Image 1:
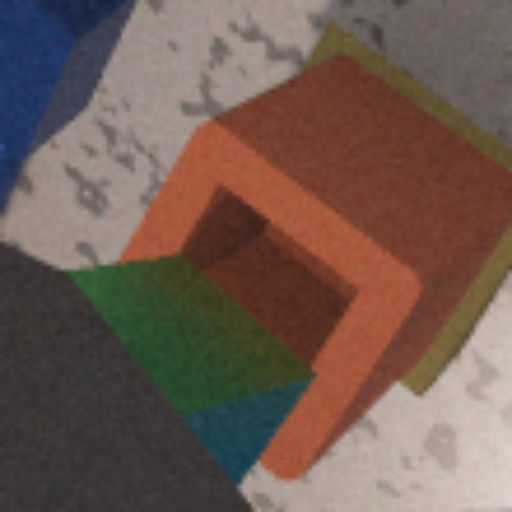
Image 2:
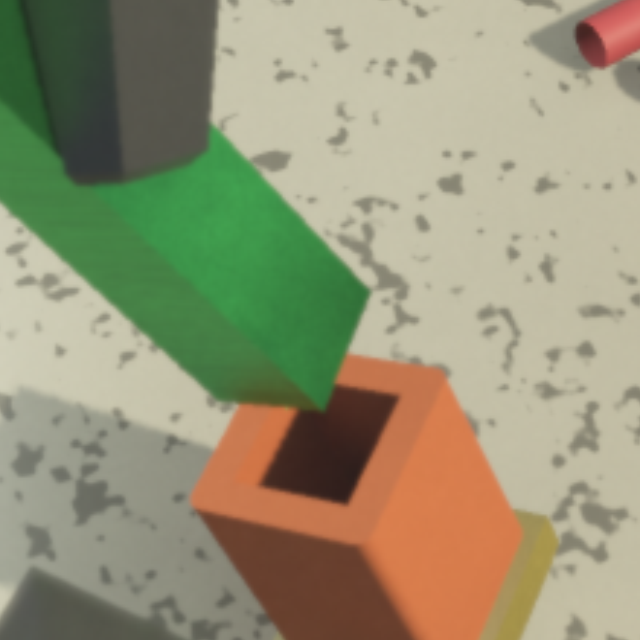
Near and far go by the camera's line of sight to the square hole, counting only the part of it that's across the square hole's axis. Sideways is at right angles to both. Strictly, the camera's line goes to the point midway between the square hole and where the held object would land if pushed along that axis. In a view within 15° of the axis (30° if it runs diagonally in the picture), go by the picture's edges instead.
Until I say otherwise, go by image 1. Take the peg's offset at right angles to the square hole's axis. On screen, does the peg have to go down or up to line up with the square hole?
Up

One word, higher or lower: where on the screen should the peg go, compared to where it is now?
higher

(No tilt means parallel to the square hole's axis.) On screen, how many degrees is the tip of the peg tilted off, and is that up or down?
10°, down

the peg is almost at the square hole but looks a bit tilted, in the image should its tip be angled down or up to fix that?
its tip should be angled up.

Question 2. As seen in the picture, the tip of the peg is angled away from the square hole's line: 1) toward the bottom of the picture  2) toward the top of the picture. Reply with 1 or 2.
1
